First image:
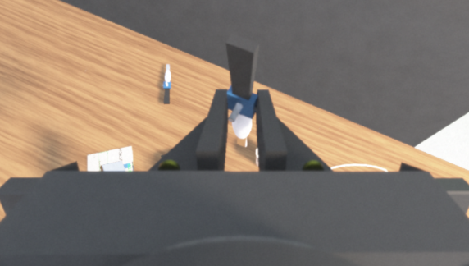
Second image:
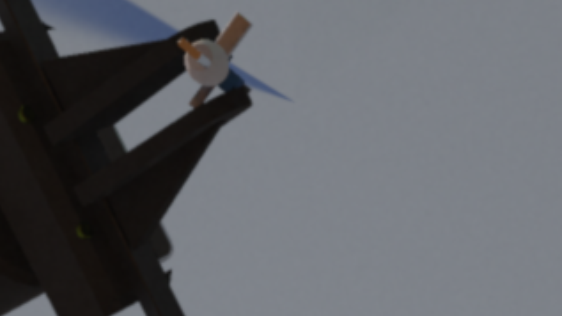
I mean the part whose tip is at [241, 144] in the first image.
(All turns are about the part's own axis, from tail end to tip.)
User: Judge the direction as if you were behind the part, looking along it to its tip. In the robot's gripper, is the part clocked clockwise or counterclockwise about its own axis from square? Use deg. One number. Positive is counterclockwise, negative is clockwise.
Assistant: -25
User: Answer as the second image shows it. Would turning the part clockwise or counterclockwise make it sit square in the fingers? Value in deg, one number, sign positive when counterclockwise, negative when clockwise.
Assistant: -25
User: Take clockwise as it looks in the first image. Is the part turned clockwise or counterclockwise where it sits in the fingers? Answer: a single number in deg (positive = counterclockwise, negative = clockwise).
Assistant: -25
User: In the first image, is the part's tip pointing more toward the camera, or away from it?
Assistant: away
